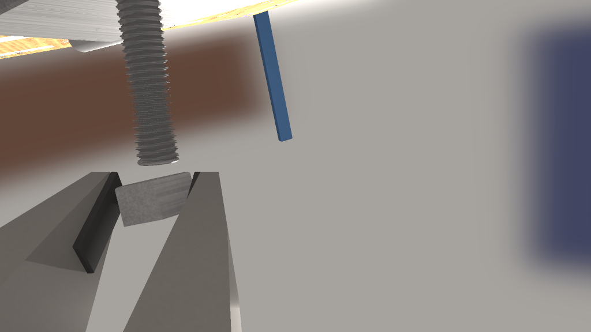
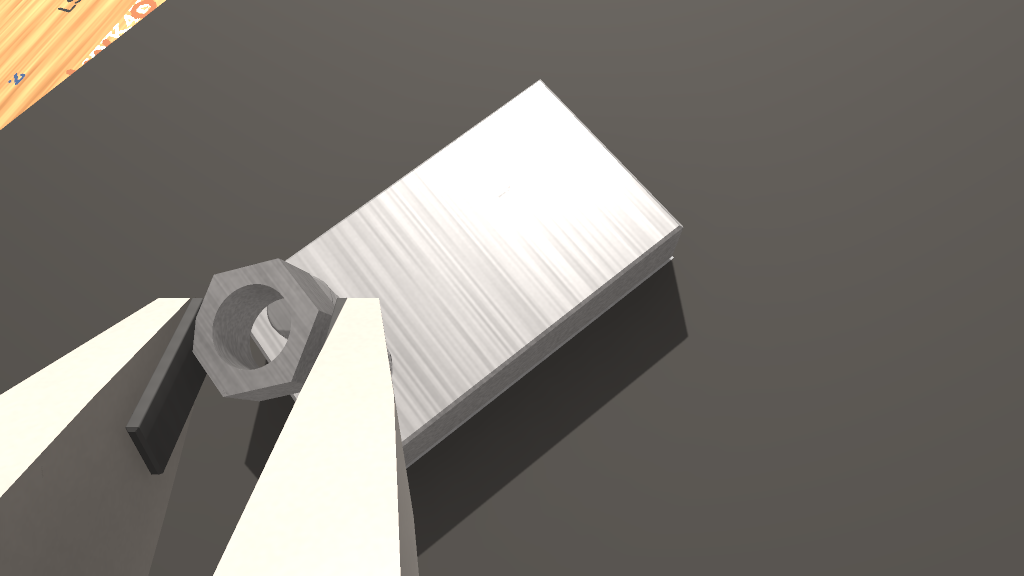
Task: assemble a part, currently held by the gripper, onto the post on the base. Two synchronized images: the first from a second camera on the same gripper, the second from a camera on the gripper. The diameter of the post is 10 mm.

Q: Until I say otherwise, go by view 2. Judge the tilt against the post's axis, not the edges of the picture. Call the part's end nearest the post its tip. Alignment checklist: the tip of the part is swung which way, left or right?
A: right
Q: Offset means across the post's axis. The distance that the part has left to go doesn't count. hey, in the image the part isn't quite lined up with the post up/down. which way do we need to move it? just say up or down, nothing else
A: up
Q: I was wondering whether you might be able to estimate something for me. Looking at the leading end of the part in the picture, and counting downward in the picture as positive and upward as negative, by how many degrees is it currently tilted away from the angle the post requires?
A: -6°
